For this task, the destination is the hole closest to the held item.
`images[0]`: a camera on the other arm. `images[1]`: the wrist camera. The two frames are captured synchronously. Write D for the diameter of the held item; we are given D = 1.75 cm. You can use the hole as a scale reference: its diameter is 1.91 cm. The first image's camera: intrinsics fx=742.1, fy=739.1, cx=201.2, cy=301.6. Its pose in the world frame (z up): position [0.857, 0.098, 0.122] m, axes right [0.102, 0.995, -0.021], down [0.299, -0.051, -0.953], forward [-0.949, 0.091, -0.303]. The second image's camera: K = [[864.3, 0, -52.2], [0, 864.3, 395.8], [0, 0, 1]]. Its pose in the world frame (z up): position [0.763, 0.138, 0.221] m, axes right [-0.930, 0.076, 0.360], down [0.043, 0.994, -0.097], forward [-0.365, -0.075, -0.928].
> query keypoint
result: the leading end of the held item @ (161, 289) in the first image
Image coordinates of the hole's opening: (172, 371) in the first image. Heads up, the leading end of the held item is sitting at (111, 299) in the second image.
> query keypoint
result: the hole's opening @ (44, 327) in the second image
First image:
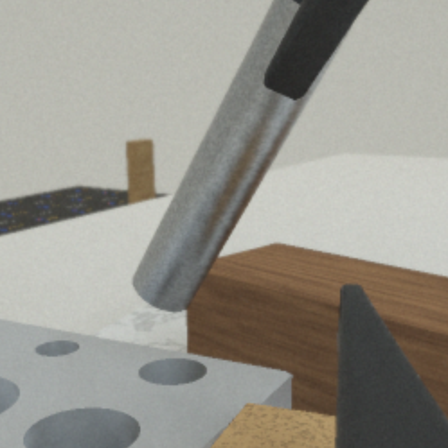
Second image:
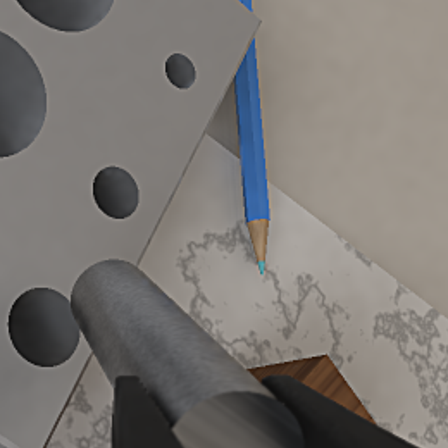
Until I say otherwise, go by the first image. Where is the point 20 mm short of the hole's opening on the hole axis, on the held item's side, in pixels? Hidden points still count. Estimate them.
(170, 302)
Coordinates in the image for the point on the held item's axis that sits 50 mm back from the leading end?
(245, 136)
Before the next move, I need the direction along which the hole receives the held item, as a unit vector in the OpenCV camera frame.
[0.02, 0.95, 0.30]
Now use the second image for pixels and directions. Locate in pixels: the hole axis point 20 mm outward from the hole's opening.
(88, 311)
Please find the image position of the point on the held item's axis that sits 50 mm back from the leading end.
(168, 373)
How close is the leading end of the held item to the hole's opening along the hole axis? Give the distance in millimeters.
22.3 mm
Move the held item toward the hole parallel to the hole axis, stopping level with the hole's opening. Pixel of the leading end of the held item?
(61, 318)
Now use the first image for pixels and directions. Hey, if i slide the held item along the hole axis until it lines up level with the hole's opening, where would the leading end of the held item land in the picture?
(164, 365)
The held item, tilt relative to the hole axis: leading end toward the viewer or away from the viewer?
away
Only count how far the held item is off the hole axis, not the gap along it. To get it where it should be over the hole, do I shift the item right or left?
right
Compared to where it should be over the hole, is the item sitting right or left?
left
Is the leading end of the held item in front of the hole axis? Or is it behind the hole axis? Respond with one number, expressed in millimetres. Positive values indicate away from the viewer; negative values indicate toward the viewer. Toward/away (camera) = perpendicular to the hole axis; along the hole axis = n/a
4.4
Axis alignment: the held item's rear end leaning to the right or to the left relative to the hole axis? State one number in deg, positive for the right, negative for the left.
25
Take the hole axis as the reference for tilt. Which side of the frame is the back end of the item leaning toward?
Right
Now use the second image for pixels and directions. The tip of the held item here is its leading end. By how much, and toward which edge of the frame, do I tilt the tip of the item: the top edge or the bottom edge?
17° toward the bottom edge
